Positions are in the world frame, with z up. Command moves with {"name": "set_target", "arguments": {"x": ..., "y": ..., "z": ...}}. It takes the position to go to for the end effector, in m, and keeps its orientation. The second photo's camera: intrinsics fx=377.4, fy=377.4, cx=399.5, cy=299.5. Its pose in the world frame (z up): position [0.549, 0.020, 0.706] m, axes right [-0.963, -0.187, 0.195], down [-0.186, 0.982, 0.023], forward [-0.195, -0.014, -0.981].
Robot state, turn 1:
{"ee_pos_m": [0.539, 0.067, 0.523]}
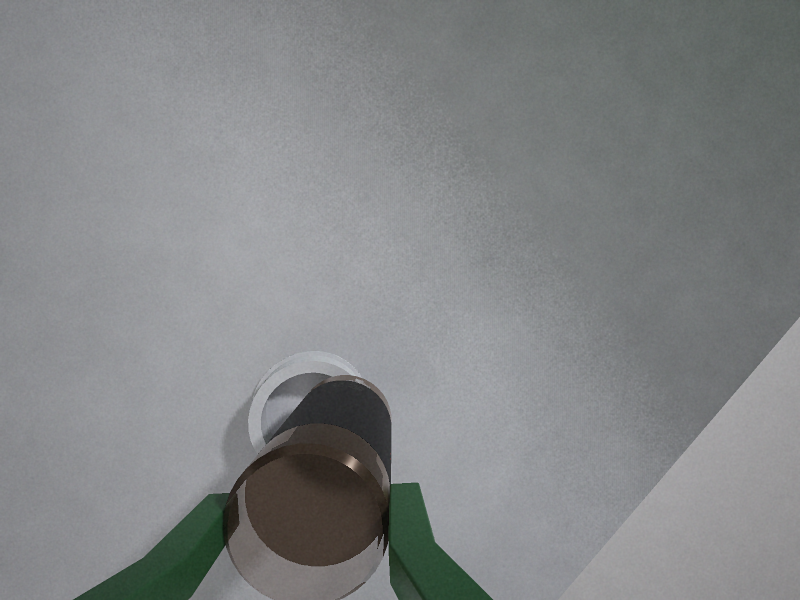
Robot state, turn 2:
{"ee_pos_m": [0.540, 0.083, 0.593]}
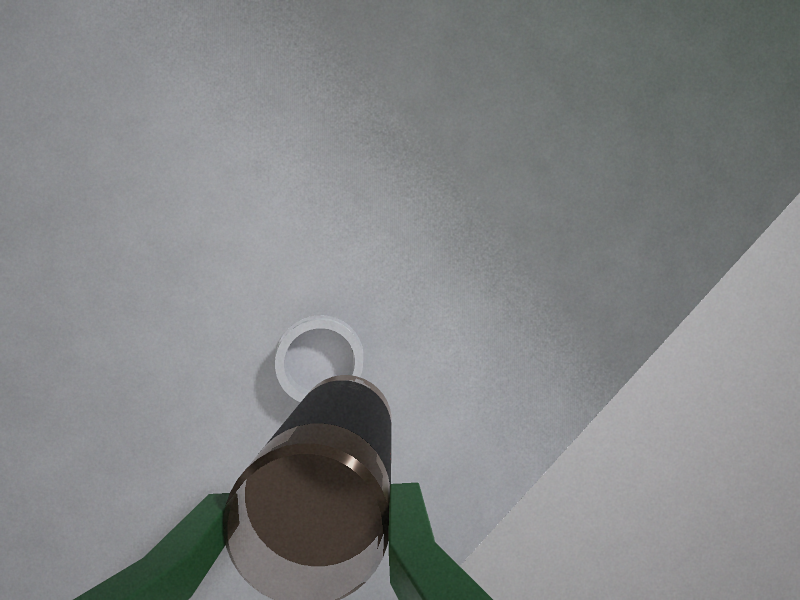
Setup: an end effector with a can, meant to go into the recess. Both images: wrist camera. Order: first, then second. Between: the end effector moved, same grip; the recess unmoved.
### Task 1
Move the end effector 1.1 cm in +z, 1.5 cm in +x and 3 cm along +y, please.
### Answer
{"name": "set_target", "arguments": {"x": 0.555, "y": 0.113, "z": 0.604}}
